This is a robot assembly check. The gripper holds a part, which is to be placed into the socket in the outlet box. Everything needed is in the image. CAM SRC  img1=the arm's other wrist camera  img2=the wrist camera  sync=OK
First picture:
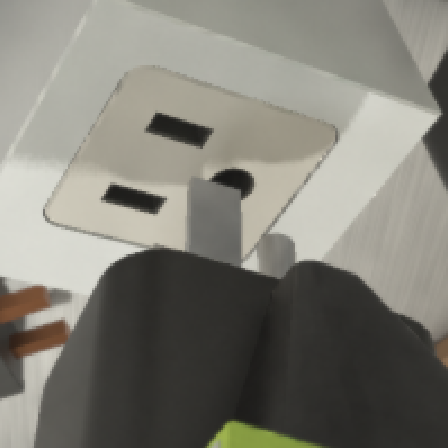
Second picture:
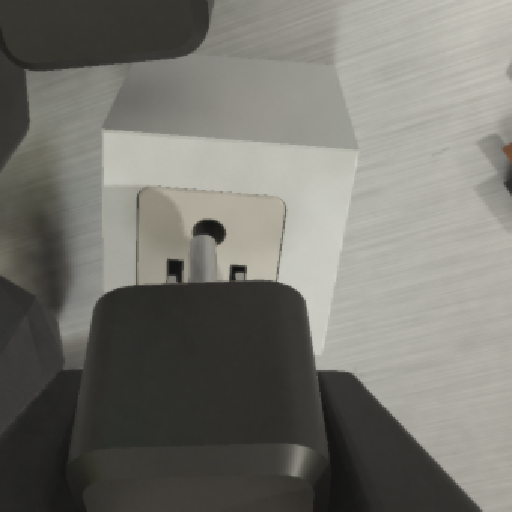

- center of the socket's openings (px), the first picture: (191, 175)
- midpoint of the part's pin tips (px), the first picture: (232, 230)
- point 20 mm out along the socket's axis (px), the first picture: (217, 298)
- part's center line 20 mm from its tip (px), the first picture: (233, 366)
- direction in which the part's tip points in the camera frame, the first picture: [0.01, -0.60, 0.80]
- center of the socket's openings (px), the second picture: (207, 257)
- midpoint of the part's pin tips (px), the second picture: (205, 265)
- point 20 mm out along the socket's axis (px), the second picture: (199, 326)
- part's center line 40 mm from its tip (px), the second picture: (204, 478)
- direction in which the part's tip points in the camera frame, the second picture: [0.01, -0.60, 0.80]
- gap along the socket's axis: 8 mm
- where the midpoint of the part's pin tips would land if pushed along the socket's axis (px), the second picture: (207, 239)
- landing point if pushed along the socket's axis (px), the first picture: (221, 183)
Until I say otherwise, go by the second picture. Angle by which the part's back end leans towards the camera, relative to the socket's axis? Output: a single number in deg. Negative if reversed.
-9
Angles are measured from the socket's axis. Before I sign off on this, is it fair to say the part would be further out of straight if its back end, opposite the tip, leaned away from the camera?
Yes
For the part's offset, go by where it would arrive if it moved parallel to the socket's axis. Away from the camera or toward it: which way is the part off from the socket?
toward
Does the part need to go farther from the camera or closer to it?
Farther from the camera, by 4 mm.
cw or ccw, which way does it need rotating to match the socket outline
cw
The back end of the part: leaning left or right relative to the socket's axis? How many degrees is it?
right, 5 deg
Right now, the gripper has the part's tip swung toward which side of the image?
Left
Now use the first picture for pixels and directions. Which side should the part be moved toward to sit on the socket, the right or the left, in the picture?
left
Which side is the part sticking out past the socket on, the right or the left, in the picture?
right
